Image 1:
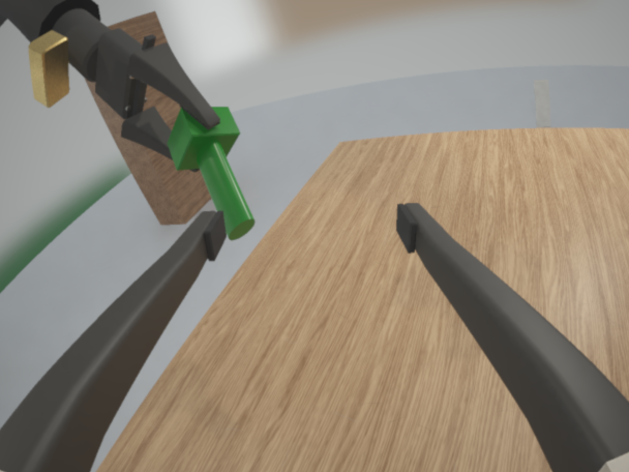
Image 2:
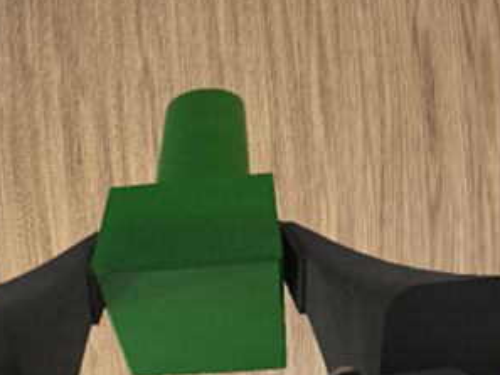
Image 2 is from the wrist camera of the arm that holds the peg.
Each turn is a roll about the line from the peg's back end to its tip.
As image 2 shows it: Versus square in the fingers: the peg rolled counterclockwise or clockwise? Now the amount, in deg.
6° counterclockwise

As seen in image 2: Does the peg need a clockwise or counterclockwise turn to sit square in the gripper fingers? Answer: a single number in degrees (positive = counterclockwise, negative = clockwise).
-6

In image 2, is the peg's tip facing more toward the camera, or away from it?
Away

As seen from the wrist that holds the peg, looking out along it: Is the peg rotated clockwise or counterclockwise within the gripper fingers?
Counterclockwise
